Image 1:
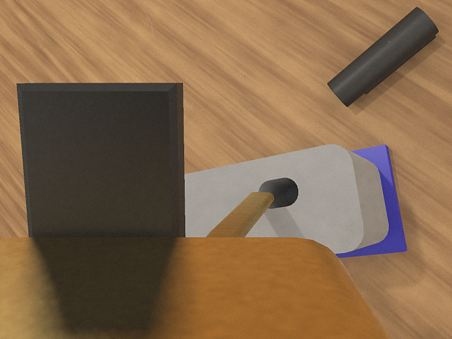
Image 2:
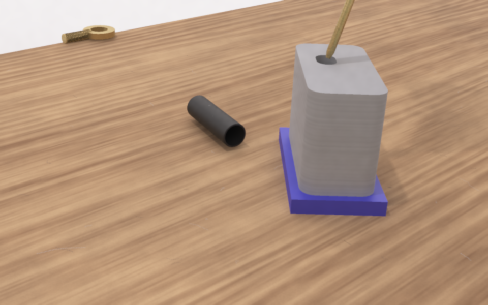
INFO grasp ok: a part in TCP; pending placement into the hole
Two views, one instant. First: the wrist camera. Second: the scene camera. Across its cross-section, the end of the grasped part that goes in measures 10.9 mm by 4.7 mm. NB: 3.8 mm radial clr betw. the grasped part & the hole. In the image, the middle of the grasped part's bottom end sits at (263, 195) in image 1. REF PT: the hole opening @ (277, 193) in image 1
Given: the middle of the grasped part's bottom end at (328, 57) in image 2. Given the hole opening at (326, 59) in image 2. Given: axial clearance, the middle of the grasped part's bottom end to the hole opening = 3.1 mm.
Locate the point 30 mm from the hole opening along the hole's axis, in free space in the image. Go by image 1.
(248, 190)

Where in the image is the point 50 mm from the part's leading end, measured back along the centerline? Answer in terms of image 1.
(229, 231)

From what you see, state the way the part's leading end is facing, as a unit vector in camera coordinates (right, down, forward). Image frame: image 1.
[0.30, -0.17, 0.94]

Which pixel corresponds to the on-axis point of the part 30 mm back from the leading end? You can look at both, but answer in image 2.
(346, 9)

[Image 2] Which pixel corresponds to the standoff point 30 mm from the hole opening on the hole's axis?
(330, 10)

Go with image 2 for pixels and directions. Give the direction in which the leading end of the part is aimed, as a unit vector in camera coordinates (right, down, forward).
[-0.33, 0.90, 0.29]

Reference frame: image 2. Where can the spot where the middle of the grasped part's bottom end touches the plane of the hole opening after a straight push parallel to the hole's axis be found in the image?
(327, 62)

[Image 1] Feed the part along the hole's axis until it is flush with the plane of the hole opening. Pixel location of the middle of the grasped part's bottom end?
(266, 195)

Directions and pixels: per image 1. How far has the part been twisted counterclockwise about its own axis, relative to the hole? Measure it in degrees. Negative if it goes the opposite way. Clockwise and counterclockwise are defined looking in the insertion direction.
-11

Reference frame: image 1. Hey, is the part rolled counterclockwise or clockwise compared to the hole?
clockwise

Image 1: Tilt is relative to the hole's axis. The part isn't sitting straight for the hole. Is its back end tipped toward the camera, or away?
Toward

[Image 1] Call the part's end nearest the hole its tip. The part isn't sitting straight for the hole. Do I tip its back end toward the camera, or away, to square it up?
Away

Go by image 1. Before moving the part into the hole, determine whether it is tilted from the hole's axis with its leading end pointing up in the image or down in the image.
up

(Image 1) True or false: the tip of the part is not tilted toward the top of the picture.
False

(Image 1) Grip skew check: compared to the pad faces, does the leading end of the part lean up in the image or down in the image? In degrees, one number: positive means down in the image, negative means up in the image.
0

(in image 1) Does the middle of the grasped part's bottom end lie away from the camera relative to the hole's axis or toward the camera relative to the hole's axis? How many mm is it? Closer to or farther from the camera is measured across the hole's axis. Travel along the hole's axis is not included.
away, 5 mm

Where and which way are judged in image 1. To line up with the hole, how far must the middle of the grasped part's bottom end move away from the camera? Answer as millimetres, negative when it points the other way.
-5

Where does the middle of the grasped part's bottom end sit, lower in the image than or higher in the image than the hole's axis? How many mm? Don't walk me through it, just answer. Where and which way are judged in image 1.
lower, 2 mm

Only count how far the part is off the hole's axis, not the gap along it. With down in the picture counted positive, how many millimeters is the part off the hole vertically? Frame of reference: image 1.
2 mm

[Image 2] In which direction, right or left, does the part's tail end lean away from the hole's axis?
right

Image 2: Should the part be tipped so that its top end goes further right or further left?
left
